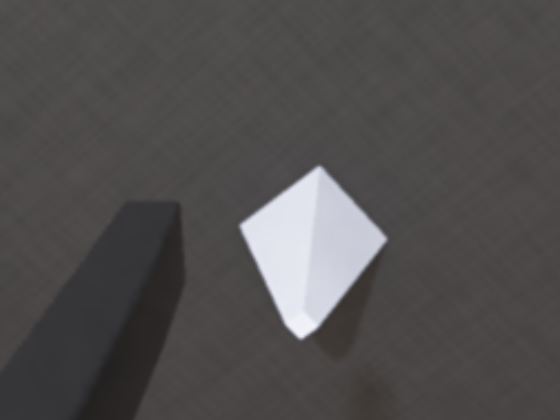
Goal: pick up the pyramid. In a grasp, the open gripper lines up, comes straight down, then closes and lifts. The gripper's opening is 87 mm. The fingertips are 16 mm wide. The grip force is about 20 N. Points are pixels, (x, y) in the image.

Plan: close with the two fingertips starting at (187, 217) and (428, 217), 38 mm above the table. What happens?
The fingers miss it, and close on air.
